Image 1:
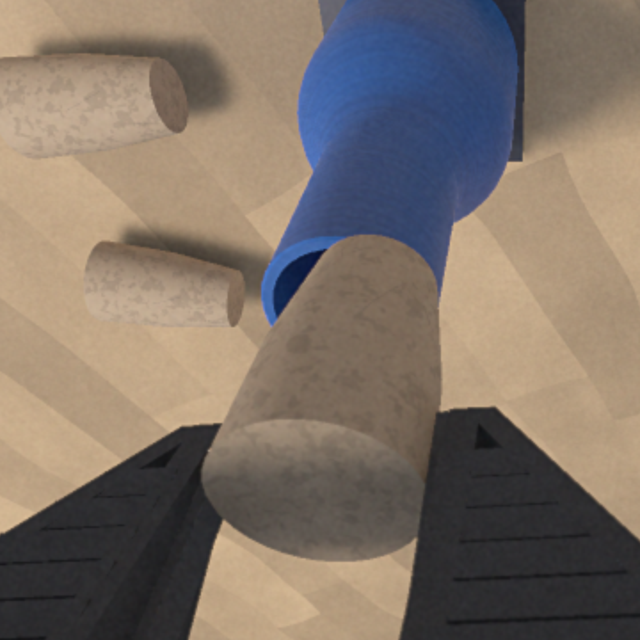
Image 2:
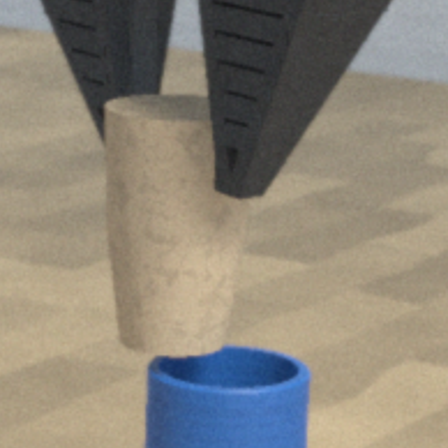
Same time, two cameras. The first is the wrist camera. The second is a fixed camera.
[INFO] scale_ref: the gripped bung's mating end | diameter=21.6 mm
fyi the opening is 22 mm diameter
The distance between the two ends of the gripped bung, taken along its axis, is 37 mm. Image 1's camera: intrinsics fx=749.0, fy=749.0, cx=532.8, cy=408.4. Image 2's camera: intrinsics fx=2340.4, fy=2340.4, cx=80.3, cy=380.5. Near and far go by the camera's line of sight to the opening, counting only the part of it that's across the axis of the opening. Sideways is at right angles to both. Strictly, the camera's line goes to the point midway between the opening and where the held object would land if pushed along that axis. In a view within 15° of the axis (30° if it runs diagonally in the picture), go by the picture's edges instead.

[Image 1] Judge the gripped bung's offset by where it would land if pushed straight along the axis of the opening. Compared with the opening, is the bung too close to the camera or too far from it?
Too close
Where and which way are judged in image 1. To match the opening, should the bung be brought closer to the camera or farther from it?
Farther
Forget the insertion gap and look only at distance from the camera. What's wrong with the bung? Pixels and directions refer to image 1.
Too close to the camera.
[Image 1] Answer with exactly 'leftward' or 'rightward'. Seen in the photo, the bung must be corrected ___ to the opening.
leftward
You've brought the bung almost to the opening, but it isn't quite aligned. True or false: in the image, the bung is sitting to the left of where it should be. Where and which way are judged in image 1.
False
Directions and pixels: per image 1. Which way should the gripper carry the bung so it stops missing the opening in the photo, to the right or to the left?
It should carry it to the left.
